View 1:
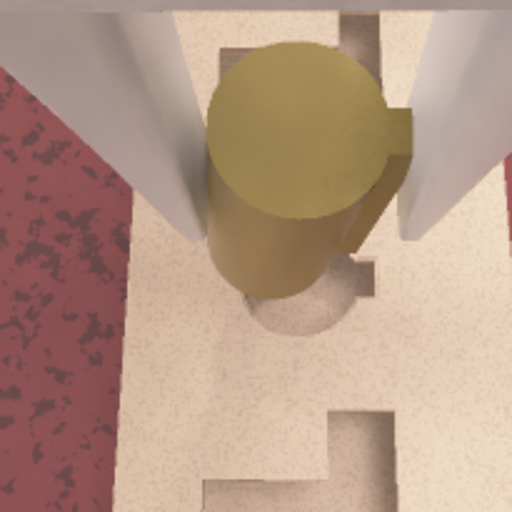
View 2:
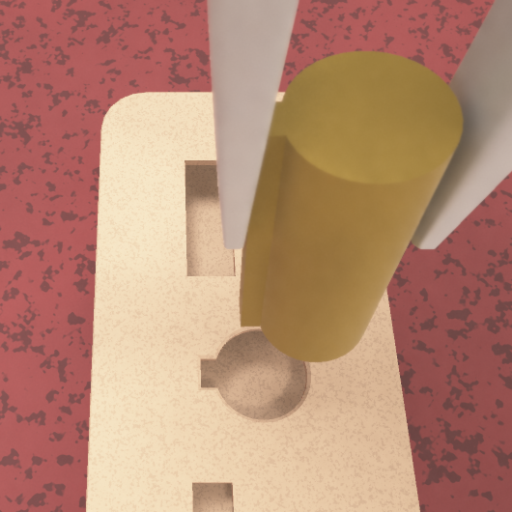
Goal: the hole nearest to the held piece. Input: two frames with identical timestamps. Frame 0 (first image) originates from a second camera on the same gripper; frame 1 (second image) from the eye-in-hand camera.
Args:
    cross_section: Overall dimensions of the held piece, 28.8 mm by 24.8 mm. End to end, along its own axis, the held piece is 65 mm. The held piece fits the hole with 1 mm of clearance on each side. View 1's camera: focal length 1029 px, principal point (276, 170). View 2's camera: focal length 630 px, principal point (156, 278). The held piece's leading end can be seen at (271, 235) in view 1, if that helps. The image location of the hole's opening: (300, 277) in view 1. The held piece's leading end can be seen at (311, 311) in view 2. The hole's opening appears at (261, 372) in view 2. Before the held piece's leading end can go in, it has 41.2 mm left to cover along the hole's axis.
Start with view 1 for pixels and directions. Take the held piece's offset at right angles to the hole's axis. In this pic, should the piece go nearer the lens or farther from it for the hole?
Farther
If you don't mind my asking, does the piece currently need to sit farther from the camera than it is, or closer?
farther
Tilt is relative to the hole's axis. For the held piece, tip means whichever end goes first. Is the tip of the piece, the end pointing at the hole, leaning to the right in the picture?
No
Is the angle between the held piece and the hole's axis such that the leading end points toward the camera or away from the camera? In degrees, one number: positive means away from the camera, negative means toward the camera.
7
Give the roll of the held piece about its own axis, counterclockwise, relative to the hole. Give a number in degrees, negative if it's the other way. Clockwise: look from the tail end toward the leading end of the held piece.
0
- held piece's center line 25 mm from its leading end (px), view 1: (279, 202)
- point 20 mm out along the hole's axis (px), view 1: (299, 250)
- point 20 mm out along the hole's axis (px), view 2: (273, 353)
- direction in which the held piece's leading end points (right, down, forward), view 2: [0.09, 0.48, 0.87]
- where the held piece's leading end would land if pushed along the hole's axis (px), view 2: (279, 359)
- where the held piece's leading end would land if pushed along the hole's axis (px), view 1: (276, 294)
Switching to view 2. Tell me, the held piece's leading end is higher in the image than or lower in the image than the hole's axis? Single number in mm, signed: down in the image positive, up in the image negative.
-4.0
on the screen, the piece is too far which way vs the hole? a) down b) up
b
